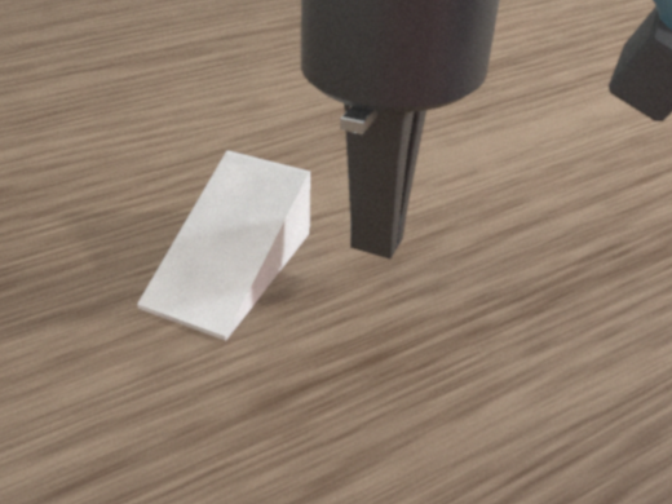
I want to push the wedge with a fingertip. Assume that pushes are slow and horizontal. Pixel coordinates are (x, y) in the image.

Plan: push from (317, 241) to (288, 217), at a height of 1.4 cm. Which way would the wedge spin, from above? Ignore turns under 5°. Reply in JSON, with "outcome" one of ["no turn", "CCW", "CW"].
{"outcome": "CCW"}
